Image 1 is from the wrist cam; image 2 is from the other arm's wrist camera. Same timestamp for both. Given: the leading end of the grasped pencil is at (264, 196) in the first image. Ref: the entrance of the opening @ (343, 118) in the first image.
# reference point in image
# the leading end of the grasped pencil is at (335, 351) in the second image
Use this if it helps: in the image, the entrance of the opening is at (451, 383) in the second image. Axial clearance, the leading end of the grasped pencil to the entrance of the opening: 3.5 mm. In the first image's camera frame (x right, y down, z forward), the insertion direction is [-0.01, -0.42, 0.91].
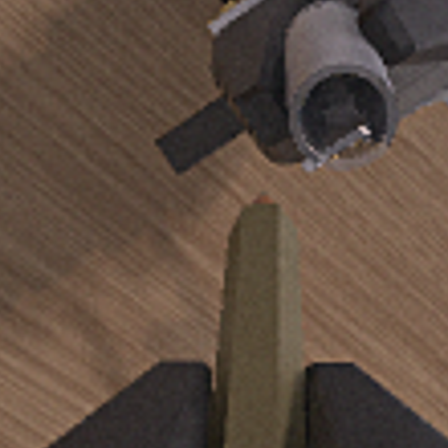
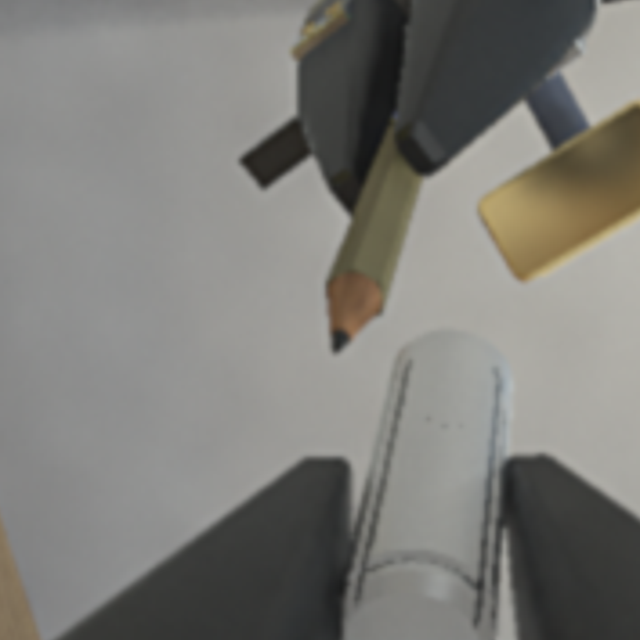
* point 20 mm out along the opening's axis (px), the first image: (352, 160)
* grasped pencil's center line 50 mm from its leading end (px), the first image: (260, 335)
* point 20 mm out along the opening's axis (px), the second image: (462, 310)
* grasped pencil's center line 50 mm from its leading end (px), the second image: (385, 209)
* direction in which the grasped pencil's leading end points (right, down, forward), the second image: [-0.09, 0.55, -0.83]
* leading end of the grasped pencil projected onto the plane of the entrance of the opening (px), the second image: (331, 365)
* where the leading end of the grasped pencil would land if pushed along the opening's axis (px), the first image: (264, 188)
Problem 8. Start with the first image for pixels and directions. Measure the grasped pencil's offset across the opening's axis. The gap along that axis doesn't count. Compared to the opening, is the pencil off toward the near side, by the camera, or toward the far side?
Toward the far side, 9 mm.
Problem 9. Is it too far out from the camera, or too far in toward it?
Too far out from the camera, 9 mm.
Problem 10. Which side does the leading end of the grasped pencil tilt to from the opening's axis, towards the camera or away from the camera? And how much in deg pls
away, 1°
